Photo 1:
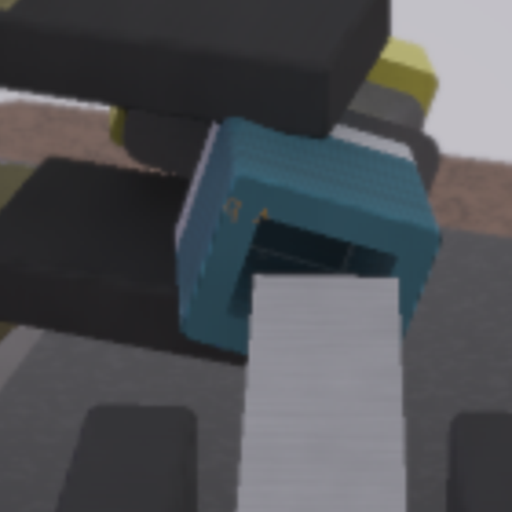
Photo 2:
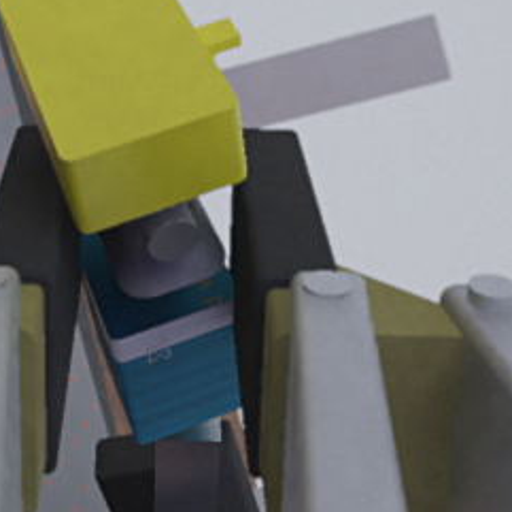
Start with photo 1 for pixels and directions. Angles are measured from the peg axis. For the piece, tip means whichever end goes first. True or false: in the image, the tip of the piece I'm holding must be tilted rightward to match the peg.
False

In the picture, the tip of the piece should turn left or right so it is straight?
left

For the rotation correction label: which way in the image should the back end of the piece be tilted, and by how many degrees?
Right, 6°

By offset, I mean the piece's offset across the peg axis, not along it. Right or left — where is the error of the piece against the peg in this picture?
Left

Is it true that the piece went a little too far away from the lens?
Yes

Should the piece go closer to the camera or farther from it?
Closer

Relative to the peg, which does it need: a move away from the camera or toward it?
toward

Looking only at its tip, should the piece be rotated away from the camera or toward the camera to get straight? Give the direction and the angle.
Away from the camera, 8°
